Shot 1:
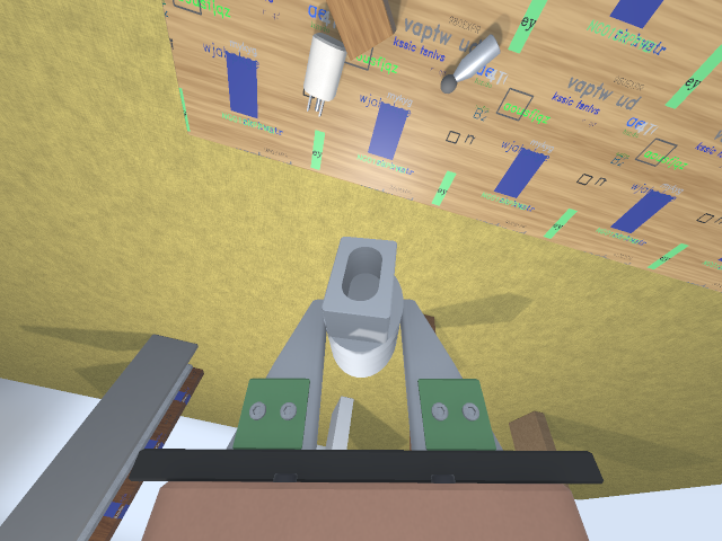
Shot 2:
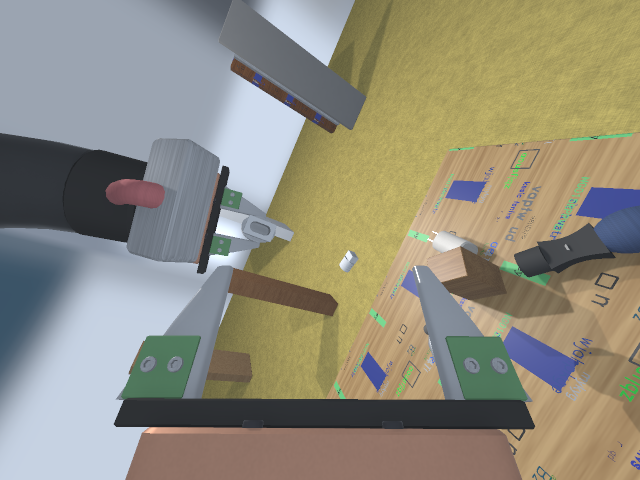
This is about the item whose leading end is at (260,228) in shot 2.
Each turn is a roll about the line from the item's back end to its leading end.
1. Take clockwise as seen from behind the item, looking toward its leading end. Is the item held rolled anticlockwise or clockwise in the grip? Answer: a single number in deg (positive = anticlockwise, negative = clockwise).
8
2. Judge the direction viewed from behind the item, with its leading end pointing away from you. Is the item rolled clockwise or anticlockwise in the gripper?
Anticlockwise
